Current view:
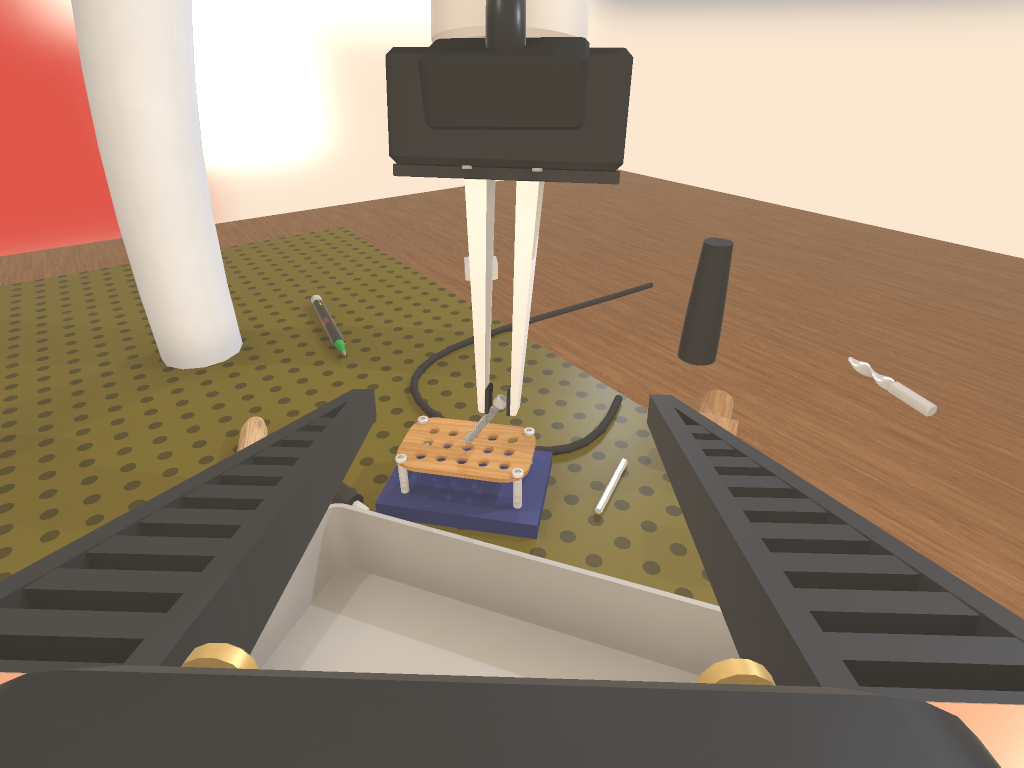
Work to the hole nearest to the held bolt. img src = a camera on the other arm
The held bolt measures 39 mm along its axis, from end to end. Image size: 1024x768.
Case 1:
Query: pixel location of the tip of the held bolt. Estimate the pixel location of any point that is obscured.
(467, 441)
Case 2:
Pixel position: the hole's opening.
(467, 446)
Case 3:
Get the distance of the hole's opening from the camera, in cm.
34.2 cm
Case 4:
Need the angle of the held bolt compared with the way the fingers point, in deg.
36°
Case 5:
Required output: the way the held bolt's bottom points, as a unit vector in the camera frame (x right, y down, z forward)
[-0.57, 0.67, 0.48]
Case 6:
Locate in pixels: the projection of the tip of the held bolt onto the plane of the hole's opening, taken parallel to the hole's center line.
(467, 446)
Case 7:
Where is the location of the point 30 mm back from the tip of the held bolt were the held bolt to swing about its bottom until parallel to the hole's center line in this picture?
(464, 399)
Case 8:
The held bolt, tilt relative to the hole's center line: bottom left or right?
Left
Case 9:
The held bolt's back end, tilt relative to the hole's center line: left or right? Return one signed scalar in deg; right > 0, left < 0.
34
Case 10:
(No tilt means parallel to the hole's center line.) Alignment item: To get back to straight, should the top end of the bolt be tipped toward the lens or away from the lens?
The top end should be tipped 8° away from the lens.
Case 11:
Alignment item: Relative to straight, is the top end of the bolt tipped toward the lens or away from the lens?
The top end is tipped 8° toward the lens.
